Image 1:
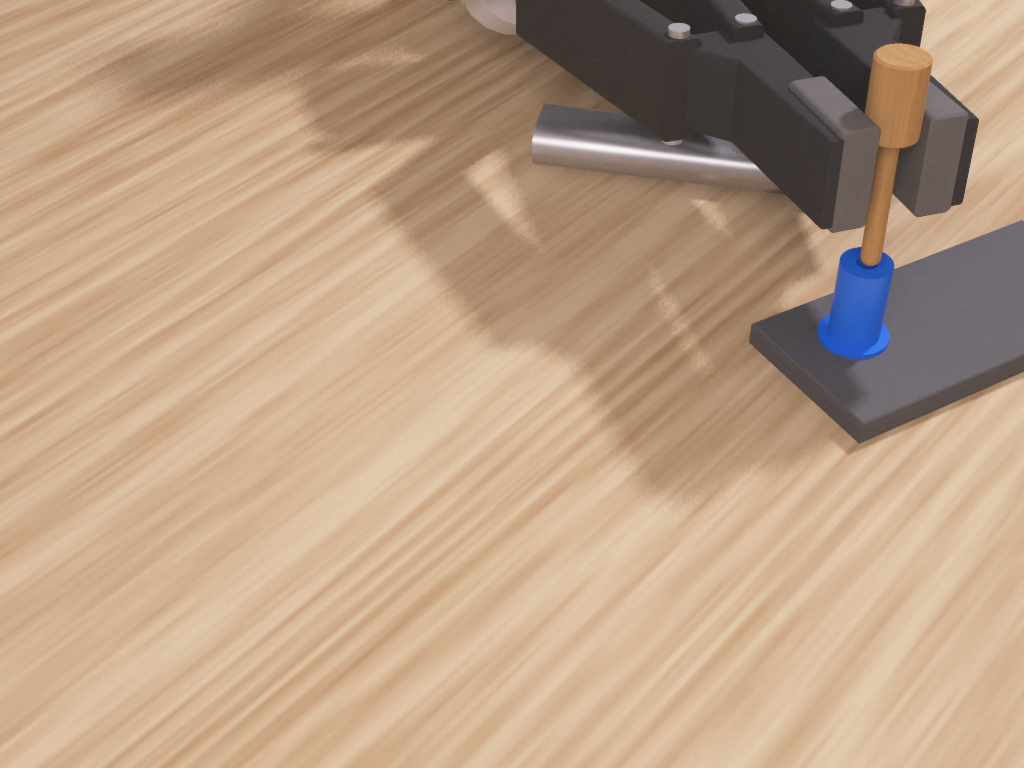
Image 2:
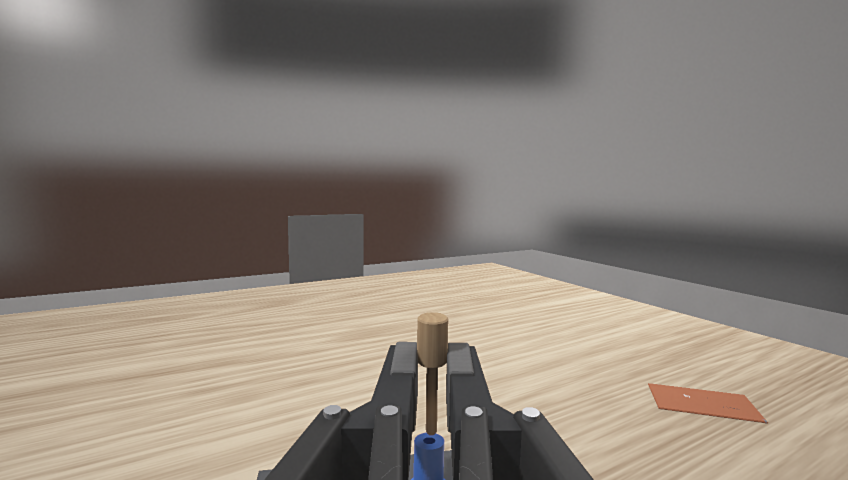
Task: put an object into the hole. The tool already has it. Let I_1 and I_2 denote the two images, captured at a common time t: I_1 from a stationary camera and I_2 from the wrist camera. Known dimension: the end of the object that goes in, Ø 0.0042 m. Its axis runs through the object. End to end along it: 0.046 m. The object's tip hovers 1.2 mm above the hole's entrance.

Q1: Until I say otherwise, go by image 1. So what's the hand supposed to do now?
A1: Swing the object's rear end 3° nearer to the camera, pivoting on its leading end. Move the object 1 mm to the left and 2 mm further from the camera. Then slide it straight in.
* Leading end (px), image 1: [869, 264]
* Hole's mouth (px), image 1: [867, 262]
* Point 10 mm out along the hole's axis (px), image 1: [874, 222]
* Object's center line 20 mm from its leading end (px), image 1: [883, 178]
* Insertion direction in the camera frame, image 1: [-0.01, 0.76, 0.65]
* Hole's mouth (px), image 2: [429, 440]
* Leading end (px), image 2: [431, 434]
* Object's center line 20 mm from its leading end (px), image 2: [431, 385]
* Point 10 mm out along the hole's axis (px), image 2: [429, 415]
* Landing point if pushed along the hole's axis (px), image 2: [431, 437]
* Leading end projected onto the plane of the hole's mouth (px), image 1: [868, 269]
